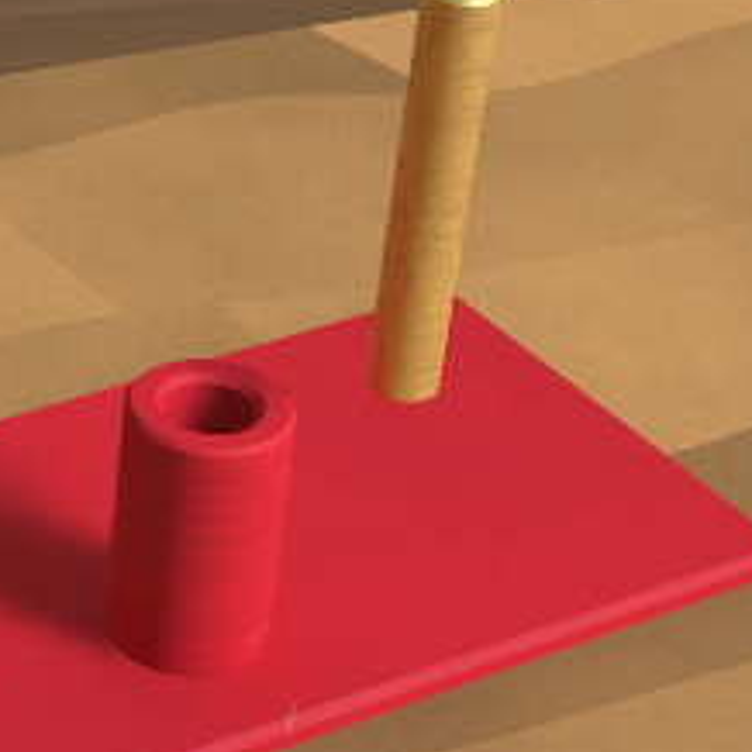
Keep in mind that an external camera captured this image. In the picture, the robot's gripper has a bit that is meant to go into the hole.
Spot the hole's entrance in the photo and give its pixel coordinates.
x=210, y=402
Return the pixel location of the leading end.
x=400, y=388
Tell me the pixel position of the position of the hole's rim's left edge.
x=162, y=396
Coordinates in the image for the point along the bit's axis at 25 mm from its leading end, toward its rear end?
x=449, y=71
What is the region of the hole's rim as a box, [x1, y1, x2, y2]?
[162, 376, 258, 430]
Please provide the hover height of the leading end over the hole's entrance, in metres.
0.001 m
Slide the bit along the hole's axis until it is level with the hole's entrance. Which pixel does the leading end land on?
x=398, y=404
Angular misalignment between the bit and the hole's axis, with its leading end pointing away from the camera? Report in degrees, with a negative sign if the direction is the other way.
-1
